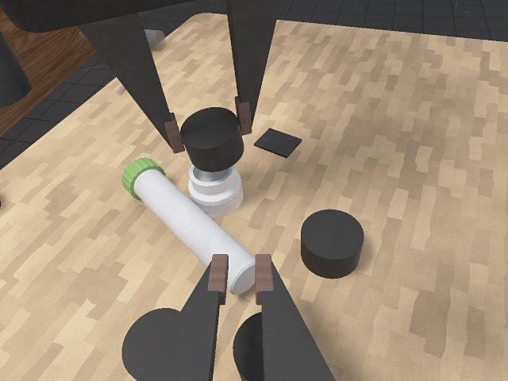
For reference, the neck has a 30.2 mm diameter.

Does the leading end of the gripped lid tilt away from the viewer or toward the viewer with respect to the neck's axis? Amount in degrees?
away, 5°
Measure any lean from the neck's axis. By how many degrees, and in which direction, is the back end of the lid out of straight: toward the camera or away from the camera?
5°, toward the camera
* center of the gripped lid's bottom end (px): (217,151)
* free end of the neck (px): (211,168)
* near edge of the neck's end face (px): (214,183)
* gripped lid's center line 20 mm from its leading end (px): (209,128)
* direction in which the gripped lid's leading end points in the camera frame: [0.16, 0.60, 0.79]
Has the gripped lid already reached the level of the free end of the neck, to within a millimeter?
no
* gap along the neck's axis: 14 mm
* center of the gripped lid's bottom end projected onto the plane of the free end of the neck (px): (220,167)
